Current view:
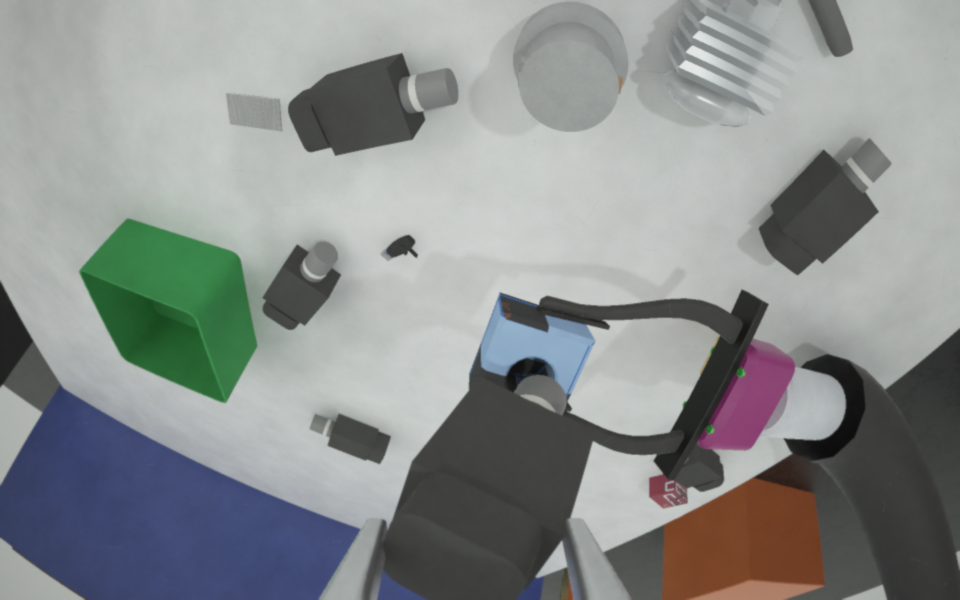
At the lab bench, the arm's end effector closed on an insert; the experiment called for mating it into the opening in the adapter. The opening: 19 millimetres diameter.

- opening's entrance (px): (530, 380)
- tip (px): (541, 397)
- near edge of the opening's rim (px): (525, 359)
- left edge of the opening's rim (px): (506, 386)
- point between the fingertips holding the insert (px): (475, 531)
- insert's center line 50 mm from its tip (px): (497, 482)
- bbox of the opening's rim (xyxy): [506, 358, 555, 402]
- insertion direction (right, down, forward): [0.00, -0.30, 0.95]
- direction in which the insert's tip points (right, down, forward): [0.35, -0.29, 0.89]
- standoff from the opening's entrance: 13.3 mm
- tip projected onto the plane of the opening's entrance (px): (537, 380)
